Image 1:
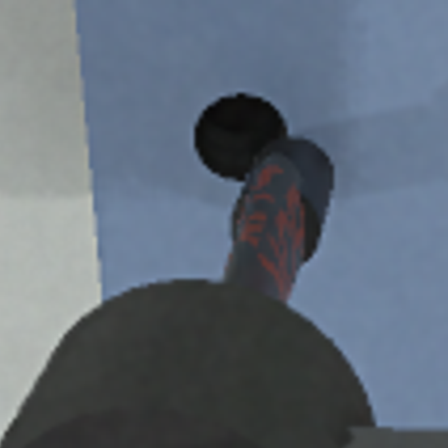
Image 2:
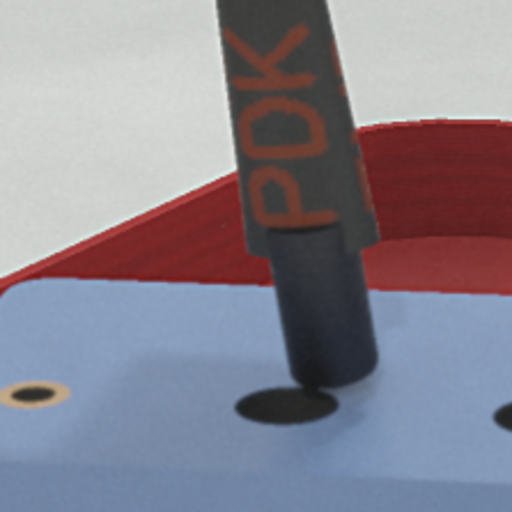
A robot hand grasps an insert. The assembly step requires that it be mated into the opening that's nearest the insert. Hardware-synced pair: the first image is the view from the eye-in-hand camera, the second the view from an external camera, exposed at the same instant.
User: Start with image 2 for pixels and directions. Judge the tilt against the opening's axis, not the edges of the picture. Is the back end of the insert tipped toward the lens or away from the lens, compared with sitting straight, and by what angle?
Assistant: Toward the lens, 6.5°
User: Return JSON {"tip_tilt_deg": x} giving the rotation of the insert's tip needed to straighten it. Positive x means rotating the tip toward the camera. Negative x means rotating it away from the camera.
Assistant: {"tip_tilt_deg": 6.5}
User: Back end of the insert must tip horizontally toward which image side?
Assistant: Right
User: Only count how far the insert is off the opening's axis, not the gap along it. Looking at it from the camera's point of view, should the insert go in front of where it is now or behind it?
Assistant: front
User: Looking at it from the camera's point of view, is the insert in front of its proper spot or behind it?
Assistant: behind
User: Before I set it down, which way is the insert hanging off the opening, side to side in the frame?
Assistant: Right
